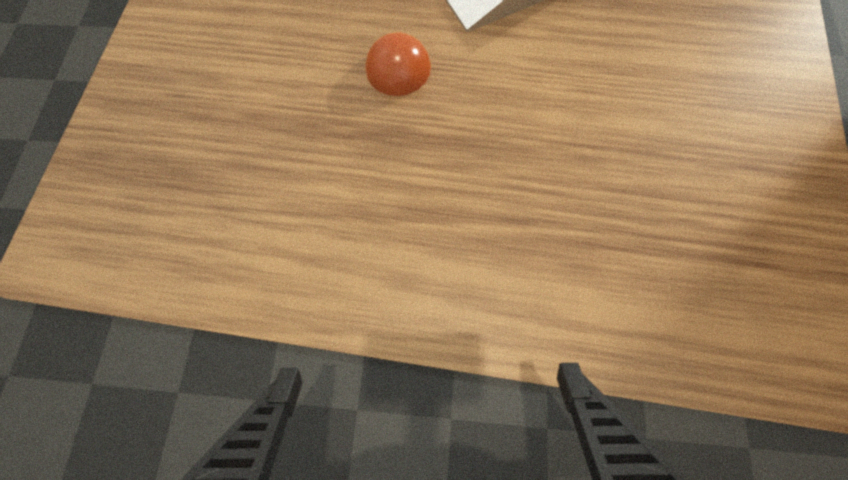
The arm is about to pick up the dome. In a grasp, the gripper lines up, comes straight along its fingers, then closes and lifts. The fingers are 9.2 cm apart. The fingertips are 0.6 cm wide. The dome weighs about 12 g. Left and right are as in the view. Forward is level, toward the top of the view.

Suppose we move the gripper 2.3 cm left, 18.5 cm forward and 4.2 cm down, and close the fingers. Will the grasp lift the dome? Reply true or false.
false
